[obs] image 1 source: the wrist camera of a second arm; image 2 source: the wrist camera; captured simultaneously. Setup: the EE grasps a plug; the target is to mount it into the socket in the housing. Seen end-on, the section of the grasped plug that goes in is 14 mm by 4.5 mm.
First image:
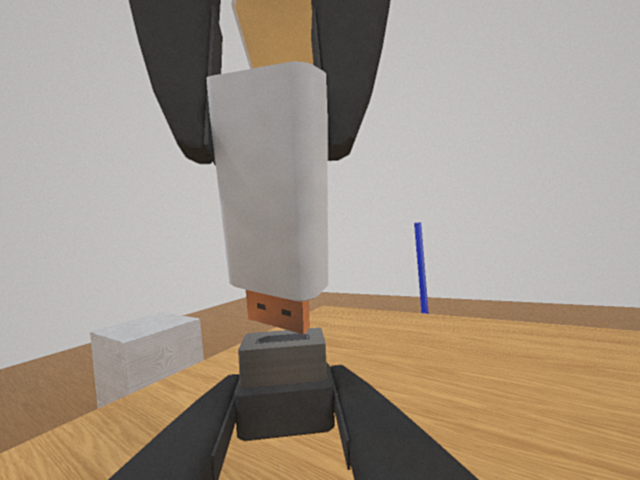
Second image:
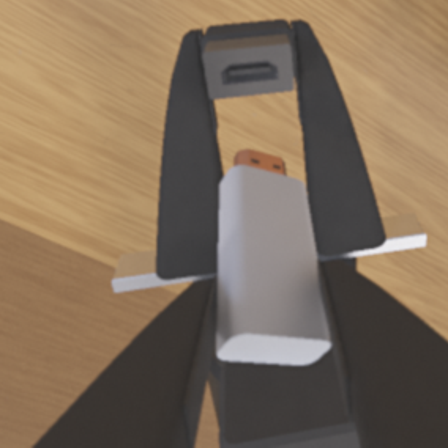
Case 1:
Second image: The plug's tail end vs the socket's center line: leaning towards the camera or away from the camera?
Away

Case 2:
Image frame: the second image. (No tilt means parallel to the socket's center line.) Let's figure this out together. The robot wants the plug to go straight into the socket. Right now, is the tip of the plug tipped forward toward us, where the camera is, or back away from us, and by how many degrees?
Forward toward us, 16 degrees.

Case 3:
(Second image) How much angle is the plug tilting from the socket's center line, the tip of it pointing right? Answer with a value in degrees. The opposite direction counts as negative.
-2

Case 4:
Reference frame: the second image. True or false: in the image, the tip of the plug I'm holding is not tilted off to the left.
False
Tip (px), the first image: [280, 322]
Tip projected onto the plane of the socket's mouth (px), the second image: [260, 138]

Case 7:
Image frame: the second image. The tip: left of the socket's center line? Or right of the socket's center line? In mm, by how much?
2.7 mm right

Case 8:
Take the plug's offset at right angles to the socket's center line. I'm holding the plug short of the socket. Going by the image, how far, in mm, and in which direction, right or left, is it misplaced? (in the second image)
2.7 mm, right
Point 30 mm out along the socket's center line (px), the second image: [249, 122]
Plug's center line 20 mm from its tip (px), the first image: [275, 233]

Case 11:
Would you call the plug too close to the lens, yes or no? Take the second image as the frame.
No

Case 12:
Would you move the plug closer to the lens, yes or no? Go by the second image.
Yes
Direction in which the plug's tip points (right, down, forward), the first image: [0.02, 0.96, 0.28]

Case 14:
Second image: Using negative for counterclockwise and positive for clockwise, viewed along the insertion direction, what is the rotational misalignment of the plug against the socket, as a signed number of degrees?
+31°

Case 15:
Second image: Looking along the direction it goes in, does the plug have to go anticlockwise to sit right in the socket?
Yes
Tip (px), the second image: [261, 157]
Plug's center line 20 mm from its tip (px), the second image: [266, 221]
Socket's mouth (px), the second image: [249, 72]
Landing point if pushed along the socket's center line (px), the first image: [283, 370]
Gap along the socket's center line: 10.7 mm
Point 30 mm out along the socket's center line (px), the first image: [278, 235]
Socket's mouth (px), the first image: [283, 337]
